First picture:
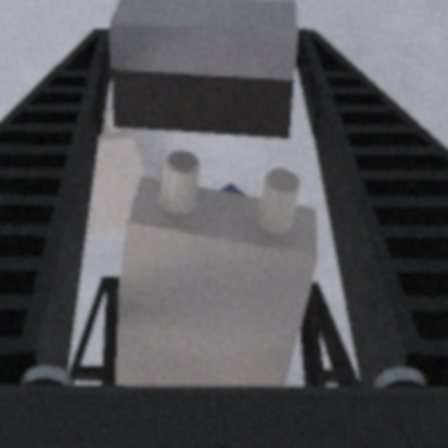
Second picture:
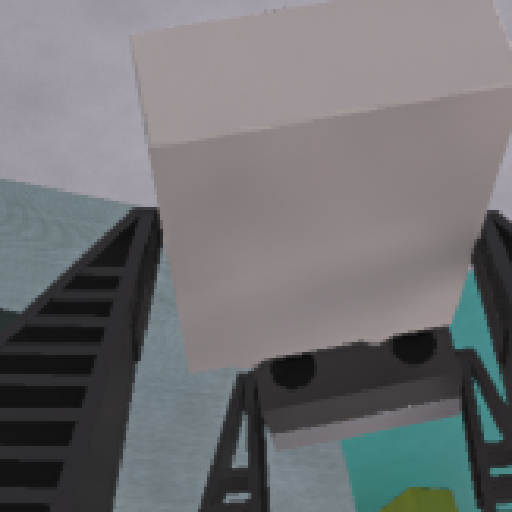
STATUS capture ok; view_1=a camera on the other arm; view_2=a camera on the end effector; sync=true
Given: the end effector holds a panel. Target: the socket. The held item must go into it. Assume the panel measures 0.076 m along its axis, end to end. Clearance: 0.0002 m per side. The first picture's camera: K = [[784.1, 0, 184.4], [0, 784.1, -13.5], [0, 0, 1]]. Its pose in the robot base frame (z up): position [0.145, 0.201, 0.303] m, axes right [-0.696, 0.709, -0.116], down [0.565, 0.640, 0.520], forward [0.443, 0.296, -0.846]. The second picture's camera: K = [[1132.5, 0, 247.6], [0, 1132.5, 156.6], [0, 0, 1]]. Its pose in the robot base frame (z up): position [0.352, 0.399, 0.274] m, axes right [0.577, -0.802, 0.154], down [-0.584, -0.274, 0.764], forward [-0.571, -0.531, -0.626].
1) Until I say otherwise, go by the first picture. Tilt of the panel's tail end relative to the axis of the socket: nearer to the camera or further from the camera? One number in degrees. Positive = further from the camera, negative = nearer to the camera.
0
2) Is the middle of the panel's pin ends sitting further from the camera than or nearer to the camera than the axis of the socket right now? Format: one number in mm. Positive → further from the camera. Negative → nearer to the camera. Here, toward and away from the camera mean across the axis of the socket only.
-0.6
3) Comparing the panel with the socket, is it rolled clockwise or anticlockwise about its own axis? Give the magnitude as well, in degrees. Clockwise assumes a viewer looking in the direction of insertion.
Anticlockwise, 2°
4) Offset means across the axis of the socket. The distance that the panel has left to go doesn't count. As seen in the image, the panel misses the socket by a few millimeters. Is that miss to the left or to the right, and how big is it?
To the right, 6.6 mm
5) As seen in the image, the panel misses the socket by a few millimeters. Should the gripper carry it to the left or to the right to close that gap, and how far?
To the left, 6.6 mm
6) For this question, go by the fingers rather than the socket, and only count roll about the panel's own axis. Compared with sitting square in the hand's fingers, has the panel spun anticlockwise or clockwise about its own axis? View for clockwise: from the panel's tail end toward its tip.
Anticlockwise
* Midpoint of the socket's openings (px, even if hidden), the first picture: (203, 113)
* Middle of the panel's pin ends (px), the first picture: (233, 169)
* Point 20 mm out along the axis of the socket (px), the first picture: (201, 190)
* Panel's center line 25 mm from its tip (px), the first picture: (217, 256)
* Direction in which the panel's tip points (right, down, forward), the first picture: [0.12, -0.90, -0.43]
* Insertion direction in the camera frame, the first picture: [0.01, -0.91, -0.42]
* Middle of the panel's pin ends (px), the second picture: (309, 335)
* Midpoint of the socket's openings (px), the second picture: (352, 354)
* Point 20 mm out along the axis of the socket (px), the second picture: (345, 309)
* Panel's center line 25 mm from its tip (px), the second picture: (312, 267)
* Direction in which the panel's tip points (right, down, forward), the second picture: [0.03, 0.53, 0.85]
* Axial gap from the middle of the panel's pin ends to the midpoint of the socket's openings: 13.3 mm
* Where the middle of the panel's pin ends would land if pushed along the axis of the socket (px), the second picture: (316, 364)
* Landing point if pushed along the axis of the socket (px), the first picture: (235, 116)
